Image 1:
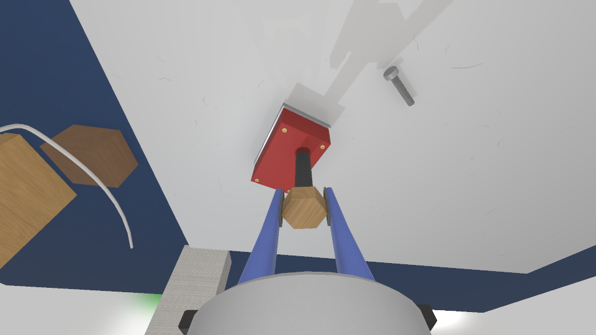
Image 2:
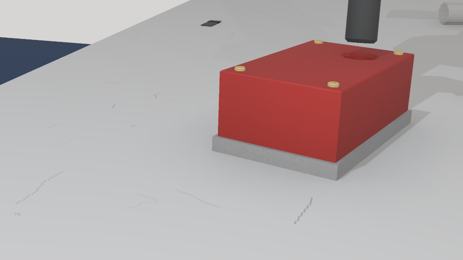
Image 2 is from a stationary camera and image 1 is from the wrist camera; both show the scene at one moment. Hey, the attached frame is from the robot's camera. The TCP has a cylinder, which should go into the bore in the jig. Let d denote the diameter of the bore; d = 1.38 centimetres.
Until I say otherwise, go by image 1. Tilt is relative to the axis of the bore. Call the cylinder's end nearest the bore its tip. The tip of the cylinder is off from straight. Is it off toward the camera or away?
away
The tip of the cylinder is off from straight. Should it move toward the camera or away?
toward
